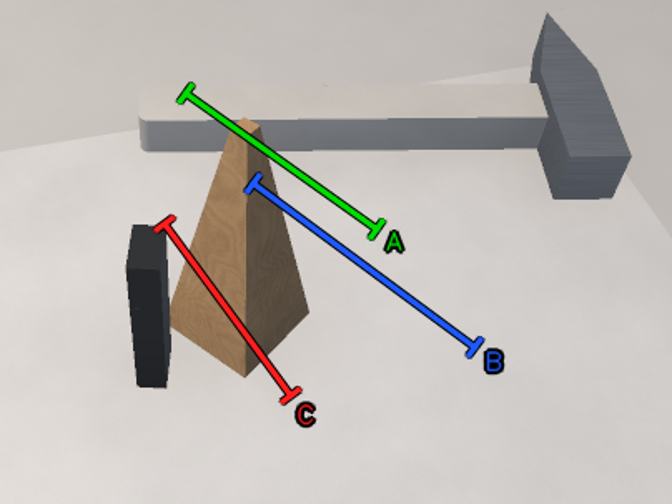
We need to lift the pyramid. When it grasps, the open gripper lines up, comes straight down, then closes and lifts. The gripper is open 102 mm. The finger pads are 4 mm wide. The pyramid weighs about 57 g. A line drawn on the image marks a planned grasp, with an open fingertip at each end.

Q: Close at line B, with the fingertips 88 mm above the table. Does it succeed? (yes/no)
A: no
